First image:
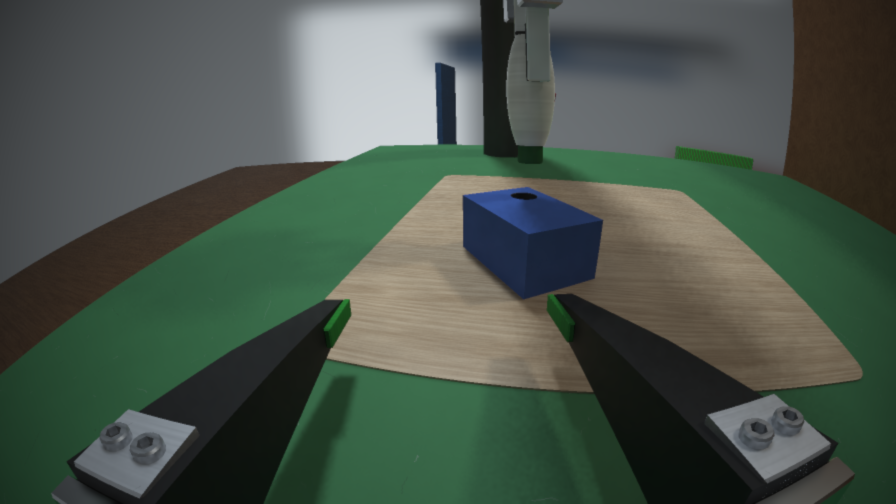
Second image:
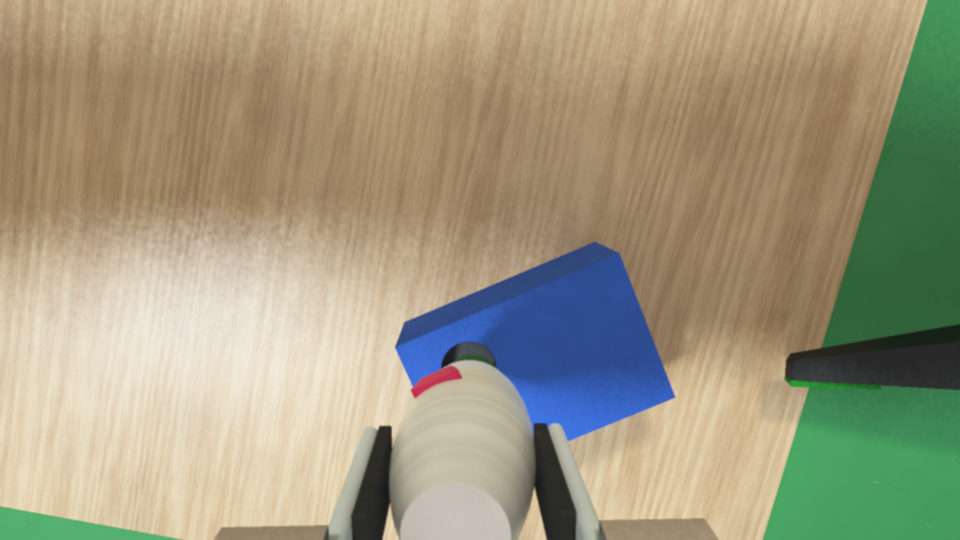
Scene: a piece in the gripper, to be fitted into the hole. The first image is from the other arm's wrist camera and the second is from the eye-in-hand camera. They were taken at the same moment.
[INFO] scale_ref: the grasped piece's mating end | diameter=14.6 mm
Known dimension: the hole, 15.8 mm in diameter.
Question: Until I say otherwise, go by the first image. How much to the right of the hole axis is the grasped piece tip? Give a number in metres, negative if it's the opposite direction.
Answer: 0.0028

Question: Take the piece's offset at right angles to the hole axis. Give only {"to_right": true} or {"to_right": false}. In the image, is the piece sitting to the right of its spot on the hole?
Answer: {"to_right": true}

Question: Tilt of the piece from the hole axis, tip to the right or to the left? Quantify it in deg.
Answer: 1° right

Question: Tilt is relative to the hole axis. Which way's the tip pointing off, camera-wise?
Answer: Toward the camera.

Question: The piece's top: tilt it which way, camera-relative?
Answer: Toward the camera.
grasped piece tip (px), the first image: (530, 162)
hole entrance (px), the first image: (524, 195)
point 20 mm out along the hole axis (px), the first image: (525, 162)
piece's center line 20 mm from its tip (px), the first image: (530, 128)
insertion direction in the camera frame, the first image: [0.02, 0.91, 0.41]
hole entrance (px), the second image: (468, 368)
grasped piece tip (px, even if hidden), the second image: (472, 381)
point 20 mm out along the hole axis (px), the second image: (469, 390)
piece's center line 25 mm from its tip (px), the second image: (468, 416)
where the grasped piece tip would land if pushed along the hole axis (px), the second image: (470, 359)
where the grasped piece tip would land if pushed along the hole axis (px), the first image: (528, 196)
